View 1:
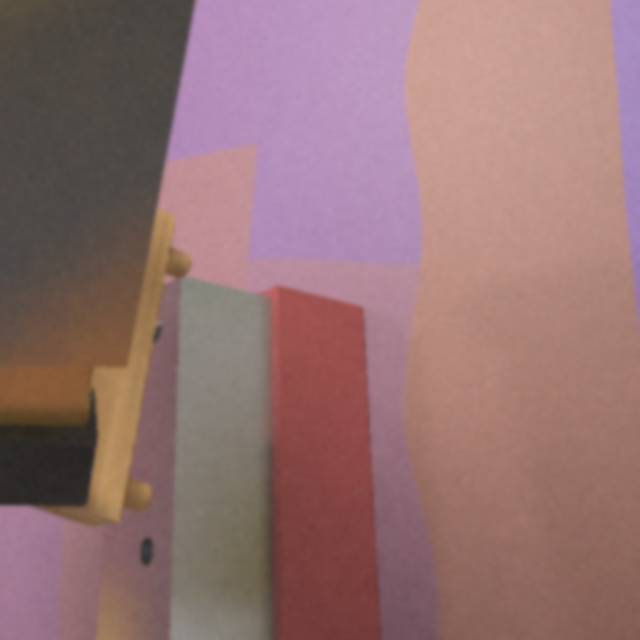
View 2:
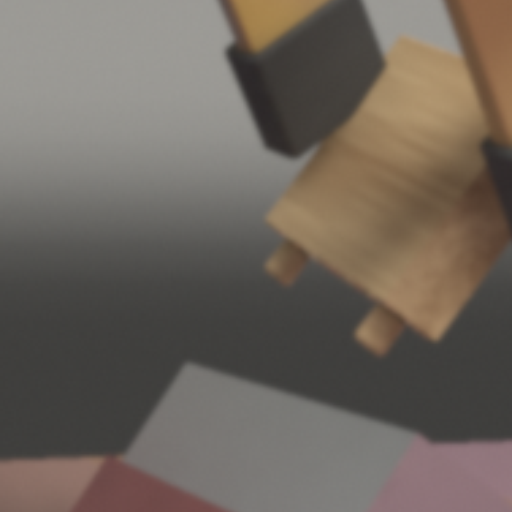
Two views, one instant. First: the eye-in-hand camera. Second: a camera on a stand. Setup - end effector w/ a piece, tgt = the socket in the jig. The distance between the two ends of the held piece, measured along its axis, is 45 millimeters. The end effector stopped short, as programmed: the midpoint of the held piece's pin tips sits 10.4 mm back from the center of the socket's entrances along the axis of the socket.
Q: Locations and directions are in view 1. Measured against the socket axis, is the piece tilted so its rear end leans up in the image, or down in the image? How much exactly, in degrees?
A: Up, 9°

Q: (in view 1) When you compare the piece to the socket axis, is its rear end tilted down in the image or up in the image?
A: Up

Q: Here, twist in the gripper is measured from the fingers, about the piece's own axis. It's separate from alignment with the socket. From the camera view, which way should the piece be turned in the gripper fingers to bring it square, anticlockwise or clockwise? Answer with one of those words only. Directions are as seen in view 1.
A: anticlockwise

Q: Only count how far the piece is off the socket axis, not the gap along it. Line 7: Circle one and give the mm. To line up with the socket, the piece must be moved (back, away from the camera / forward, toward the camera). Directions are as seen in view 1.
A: Back, away from the camera, 21.2 mm

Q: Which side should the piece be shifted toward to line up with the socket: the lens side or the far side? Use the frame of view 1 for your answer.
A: the far side

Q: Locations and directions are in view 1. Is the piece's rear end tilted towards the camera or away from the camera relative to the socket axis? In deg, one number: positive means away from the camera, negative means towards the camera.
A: 2

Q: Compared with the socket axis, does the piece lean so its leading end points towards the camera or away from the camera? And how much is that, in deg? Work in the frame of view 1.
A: Towards, 2°

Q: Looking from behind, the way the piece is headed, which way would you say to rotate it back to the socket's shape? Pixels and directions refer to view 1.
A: Clockwise.

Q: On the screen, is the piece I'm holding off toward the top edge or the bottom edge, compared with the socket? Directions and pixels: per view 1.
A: top
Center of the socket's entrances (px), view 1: (151, 436)
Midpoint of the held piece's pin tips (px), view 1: (167, 375)
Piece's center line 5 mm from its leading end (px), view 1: (143, 366)
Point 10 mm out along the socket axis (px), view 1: (109, 428)
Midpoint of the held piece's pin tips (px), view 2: (318, 310)
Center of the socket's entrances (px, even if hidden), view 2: (377, 440)
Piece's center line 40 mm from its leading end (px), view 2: (471, 105)
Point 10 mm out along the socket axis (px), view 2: (410, 390)
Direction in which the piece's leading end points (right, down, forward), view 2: [-0.59, 0.80, 0.11]
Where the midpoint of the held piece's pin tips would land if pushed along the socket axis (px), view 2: (283, 365)
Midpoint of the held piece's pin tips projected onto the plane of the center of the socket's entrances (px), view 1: (214, 386)

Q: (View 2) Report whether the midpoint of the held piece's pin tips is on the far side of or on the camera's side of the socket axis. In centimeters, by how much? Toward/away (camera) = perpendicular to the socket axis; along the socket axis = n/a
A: Camera's side, 1.47 cm

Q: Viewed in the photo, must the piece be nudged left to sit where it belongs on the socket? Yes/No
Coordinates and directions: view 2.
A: No

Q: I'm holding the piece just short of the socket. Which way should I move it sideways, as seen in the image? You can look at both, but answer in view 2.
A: Right.
